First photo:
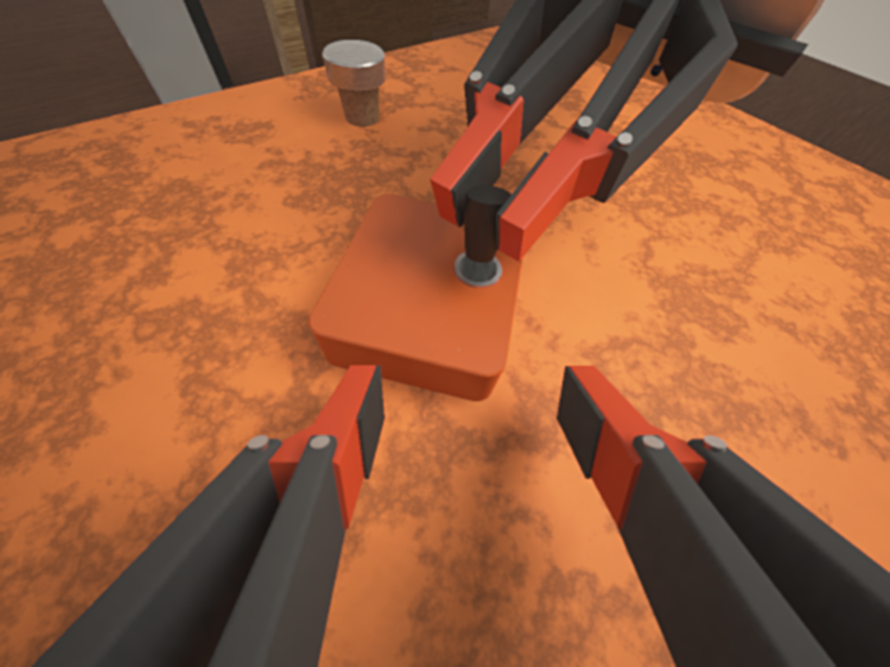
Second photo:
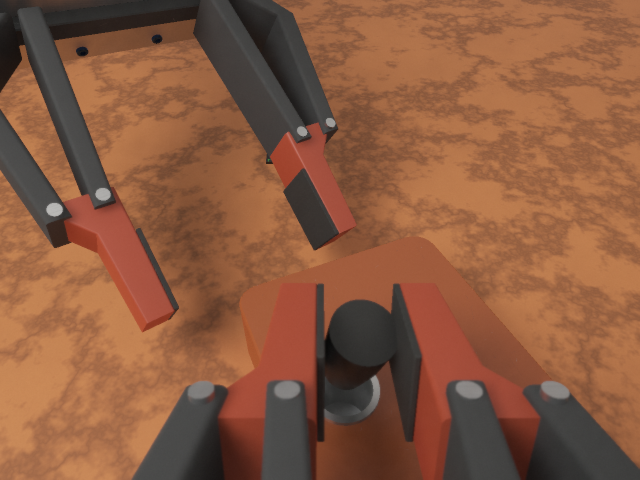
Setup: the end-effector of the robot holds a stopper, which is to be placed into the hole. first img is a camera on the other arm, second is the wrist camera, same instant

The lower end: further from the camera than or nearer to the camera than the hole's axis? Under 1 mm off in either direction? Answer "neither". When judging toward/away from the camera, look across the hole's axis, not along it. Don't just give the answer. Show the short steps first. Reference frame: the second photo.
The second photo: lower end at [344, 367], hole at [344, 388]
The first photo: lower end at [479, 254], hole at [478, 267]
Let g be the gap along the axis, d the offset away from the second photo's camera, and s the offset to the right in the second photo
s ≈ -0.2 mm
In the second photo it looks 5.7 mm out along the axis: 0.48 g + 0.88 d = 5.7
In the first photo it looks 5.5 mm out along the axis: 0.69 g - 0.62 d + 0.37 s = 5.5
Solving: g = 9.3 mm, d = 1.4 mm
=> Further

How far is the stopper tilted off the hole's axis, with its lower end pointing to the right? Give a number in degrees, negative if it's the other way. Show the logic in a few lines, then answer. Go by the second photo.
Lower end at [344, 367]
20 mm back along its center line: [359, 341]
If it were straight, that would be at [347, 327]
The difference has a component of 12.5 px to the right
At about 3.8 px/mm, that's 12.5 / 3.8 = 3.3 mm
Its tail end leans asin(3.3 / 20) = 9° that way, so its lower end points to the left
=> -9

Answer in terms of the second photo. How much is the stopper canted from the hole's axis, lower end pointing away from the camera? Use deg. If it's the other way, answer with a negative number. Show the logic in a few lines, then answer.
Lower end at [344, 367]
20 mm back along its center line: [359, 341]
If it were straight, that would be at [347, 327]
The difference has a component of 11.1 px nearer to the camera
At about 3.17 px/mm, that's 11.1 / 3.17 = 3.5 mm
Its tail end leans asin(3.5 / 20) = 10° that way, so its lower end points further from the camera
=> 10

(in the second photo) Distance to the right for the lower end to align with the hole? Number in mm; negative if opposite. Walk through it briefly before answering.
Lower end at [344, 367], hole at [344, 388]
Gap along the axis ≈ 9.4 mm
Pushed straight in, it lands at [343, 383]
Its miss has a component of 0.6 px to the left
Scale that way ≈ 3.25 px/mm
Offset = 0.6 / 3.25 = 0.2 mm
=> 0.2
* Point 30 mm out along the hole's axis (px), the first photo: [490, 214]
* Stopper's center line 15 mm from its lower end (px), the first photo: [485, 222]
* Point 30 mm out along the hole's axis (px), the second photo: [348, 331]
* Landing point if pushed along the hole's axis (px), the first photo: [476, 269]
